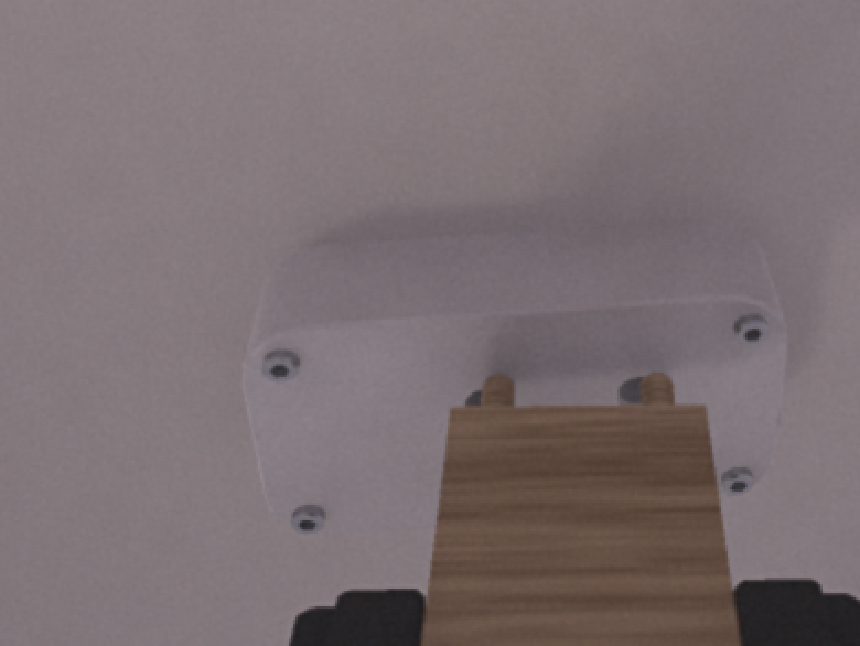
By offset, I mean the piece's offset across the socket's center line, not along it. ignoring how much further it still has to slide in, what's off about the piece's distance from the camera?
it's too close
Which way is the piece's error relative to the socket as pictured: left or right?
Right
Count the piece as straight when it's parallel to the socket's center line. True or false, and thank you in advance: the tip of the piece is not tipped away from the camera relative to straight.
False
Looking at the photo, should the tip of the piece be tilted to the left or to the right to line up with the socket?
To the left.
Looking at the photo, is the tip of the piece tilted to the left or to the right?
To the right.
